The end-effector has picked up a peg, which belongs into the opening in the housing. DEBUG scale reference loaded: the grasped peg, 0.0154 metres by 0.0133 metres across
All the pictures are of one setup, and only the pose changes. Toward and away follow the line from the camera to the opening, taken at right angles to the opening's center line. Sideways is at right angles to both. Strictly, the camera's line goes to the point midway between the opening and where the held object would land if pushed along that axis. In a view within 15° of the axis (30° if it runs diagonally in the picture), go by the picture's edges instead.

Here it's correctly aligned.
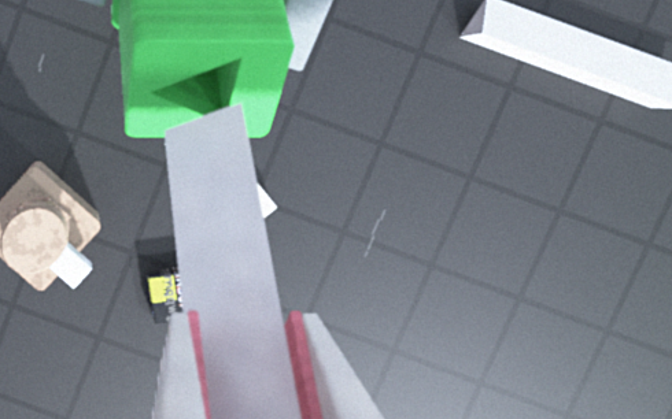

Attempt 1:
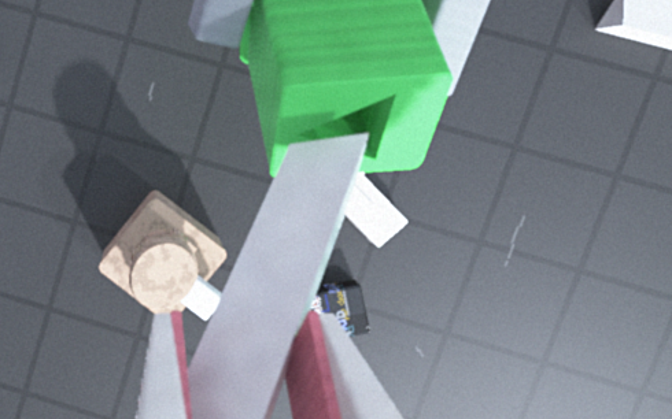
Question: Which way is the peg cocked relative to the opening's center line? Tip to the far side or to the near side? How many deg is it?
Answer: Far side, 14°
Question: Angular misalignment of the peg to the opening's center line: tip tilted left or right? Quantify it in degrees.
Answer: Right, 23°
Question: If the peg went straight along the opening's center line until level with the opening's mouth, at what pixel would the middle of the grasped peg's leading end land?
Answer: (330, 133)

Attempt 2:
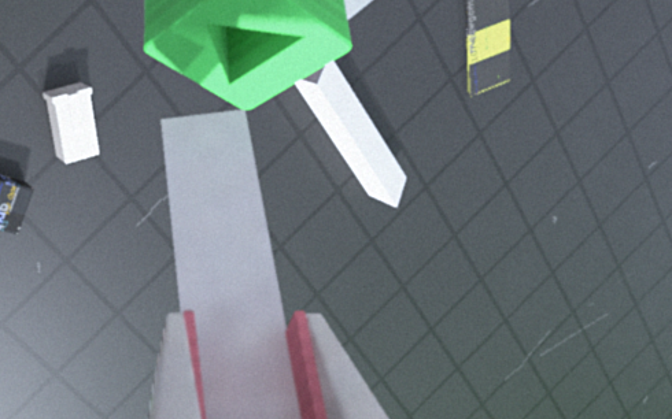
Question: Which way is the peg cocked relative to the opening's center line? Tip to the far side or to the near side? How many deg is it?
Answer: Far side, 5°
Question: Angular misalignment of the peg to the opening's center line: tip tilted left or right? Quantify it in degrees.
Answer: Left, 5°
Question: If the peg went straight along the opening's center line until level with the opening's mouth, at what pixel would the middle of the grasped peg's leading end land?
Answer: (202, 74)

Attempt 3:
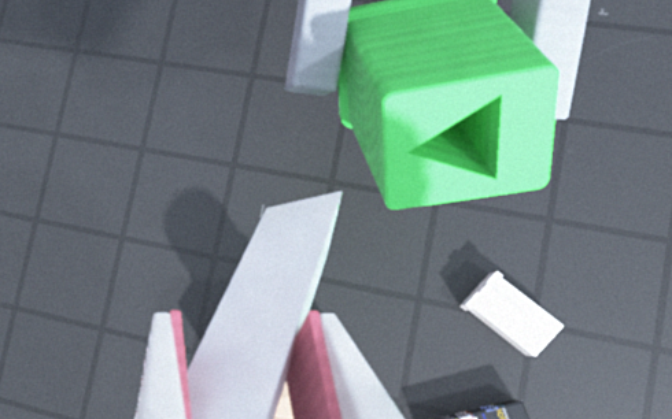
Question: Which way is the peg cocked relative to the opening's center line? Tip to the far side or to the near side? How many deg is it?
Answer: Far side, 16°
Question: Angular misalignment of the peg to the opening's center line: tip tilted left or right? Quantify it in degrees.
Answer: Right, 15°
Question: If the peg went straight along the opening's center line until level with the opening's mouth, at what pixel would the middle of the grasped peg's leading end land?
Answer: (308, 209)

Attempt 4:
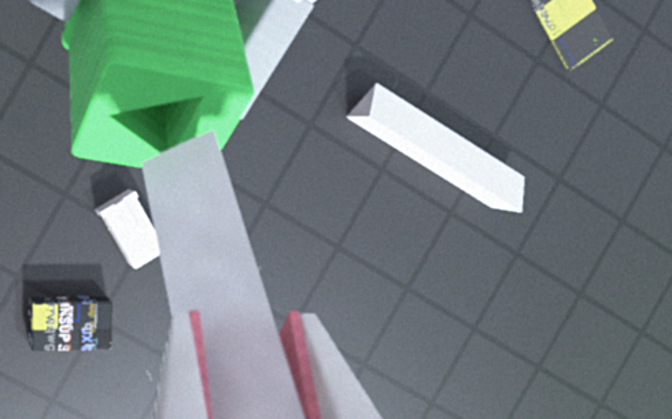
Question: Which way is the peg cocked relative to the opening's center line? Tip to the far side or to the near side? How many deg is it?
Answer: Far side, 7°
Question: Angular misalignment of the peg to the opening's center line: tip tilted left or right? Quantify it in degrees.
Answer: Left, 4°
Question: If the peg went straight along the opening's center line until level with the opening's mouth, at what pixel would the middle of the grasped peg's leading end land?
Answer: (182, 134)

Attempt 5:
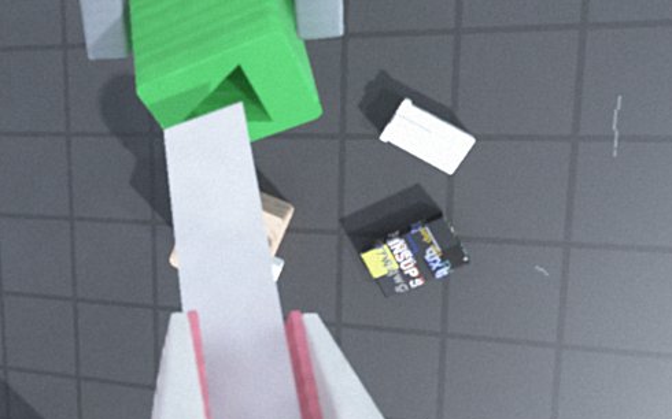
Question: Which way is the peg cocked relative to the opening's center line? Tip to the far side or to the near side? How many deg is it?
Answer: 0°
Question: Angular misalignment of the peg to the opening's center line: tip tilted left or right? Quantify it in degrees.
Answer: 0°
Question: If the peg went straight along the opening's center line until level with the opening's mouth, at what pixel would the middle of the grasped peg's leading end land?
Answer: (205, 92)
